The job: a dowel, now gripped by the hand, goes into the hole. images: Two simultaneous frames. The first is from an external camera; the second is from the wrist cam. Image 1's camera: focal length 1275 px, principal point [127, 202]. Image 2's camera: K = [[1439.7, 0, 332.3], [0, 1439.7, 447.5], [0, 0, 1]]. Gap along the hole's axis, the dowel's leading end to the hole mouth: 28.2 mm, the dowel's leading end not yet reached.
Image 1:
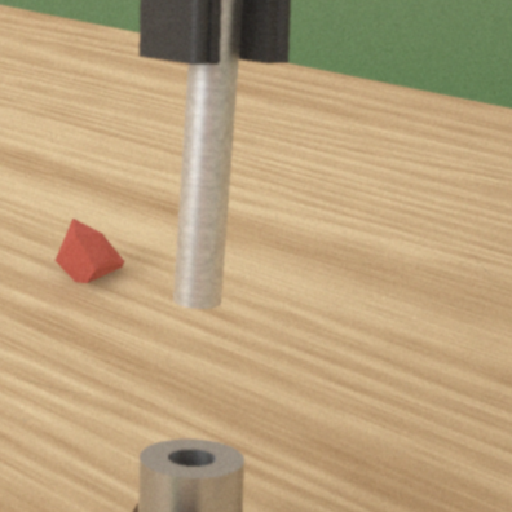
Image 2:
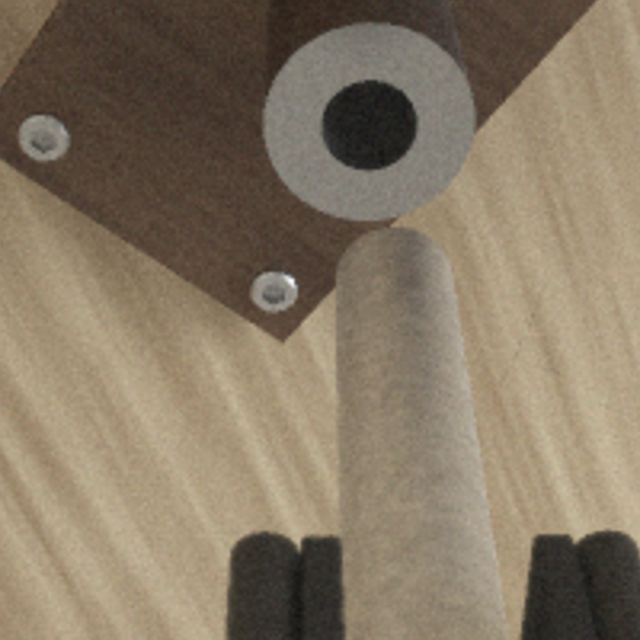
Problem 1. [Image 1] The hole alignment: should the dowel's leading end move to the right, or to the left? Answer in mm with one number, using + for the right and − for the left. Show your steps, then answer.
Tip at [197, 301], hole at [191, 457]
Gap along the axis ≈ 28.2 mm
Pushed straight in, it lands at [193, 460]
Its miss has a component of 1.2 px to the right
Scale that way ≈ 5.8 px/mm
Offset = 1.2 / 5.8 = 0.2 mm
=> -0.2
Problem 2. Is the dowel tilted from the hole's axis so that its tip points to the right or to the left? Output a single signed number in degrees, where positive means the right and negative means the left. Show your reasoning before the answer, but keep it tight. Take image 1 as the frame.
Tip at [197, 301]
30 mm back along its center line: [209, 125]
If it were straight, that would be at [201, 124]
The difference has a component of 7.3 px to the right
At about 6.12 px/mm, that's 7.3 / 6.12 = 1.2 mm
Its tail end leans asin(1.2 / 30) = 2° that way, so its tip points to the left
=> -2
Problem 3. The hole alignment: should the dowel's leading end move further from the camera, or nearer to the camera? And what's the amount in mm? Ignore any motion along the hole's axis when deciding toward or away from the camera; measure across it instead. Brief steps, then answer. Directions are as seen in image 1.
Image 1: tip at [197, 301], hole at [191, 457]
Image 2: tip at [393, 280], hole at [369, 126]
Let g be the gap along the axis, d the offset away from image 1's camera, and s the offset to the right in image 1
s ≈ 0.2 mm
In image 1 it looks 25.8 mm out along the axis: 0.93 g + 0.36 d = 25.8
In image 2 it looks 10.6 mm out along the axis: 0.42 g + 0.75 d - 0.52 s = 10.6
Solving: g = 28.4 mm, d = -1.6 mm
=> 1.6 mm further
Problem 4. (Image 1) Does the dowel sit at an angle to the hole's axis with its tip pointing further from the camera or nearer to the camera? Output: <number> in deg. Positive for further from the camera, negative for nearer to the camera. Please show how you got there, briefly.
If it were straight, the dowel would be seen about 75° from end-on
It's seen about 74° from end-on
Its tail end leans 75 - 74 = 1° nearer to the camera, so its tip points further from the camera
=> 1
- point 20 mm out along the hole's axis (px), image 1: [194, 346]
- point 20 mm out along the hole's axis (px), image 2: [380, 239]
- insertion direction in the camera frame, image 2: [-0.02, -0.60, 0.80]
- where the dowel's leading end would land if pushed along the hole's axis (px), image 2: [375, 111]
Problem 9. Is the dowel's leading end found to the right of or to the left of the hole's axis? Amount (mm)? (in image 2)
0.6 mm right
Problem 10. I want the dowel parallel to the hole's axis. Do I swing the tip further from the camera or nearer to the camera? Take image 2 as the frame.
nearer
